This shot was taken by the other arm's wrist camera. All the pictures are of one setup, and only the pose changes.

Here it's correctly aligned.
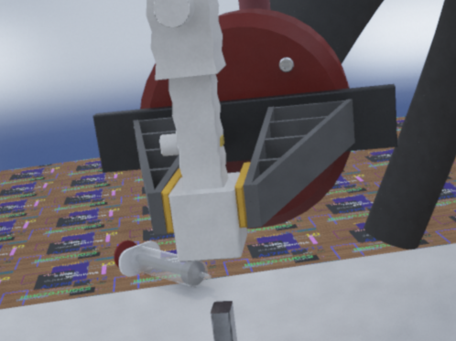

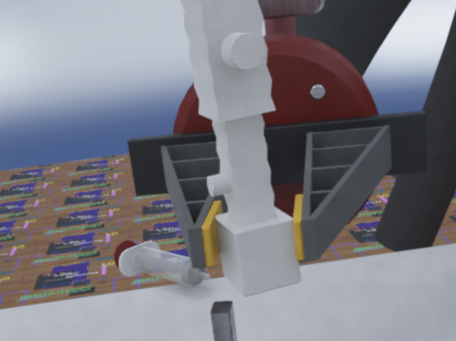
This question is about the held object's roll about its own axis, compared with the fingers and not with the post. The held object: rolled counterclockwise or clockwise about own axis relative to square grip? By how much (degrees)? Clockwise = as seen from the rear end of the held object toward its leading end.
24 deg counterclockwise

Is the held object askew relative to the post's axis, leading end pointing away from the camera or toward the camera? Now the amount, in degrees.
1 deg away

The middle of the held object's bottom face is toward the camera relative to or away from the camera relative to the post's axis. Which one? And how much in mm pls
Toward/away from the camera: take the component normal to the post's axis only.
2 mm away

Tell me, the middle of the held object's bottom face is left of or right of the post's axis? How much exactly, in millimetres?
11 mm right
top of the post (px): (221, 307)
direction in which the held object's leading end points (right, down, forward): [0.16, 0.92, 0.35]
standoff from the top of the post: 6 mm

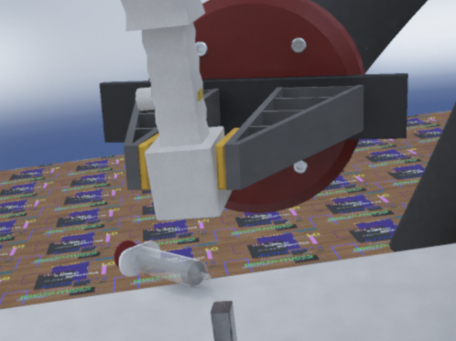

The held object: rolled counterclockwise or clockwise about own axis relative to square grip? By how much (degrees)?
0 deg

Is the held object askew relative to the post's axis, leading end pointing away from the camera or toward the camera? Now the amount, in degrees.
4 deg away

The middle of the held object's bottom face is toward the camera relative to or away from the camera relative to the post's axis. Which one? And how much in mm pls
2 mm toward

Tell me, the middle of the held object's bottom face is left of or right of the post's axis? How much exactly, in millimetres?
3 mm left
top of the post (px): (221, 307)
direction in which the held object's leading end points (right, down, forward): [0.13, 0.90, 0.41]
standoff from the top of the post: 28 mm

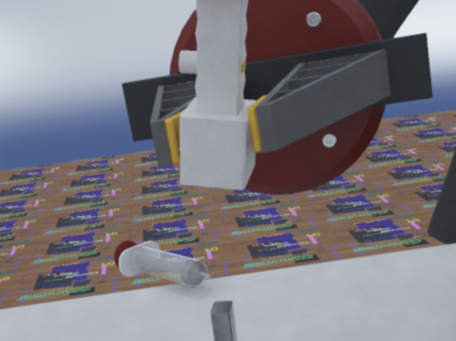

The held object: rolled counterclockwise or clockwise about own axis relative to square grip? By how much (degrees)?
1 deg clockwise

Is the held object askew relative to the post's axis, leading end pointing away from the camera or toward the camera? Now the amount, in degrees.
8 deg away

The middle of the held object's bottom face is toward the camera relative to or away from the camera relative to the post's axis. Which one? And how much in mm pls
2 mm away

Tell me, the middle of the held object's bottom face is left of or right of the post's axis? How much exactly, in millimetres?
3 mm right
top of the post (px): (221, 307)
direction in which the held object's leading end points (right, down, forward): [-0.03, 0.89, 0.46]
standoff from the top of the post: 34 mm

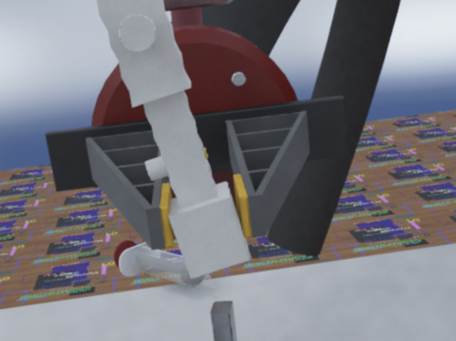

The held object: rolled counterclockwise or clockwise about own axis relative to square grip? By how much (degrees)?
0 deg

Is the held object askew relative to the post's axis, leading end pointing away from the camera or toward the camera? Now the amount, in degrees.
2 deg toward

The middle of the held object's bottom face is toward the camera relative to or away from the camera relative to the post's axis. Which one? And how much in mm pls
1 mm away

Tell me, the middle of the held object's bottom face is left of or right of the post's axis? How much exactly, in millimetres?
1 mm right
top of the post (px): (221, 307)
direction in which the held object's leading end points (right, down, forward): [0.31, 0.90, 0.31]
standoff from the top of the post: 13 mm
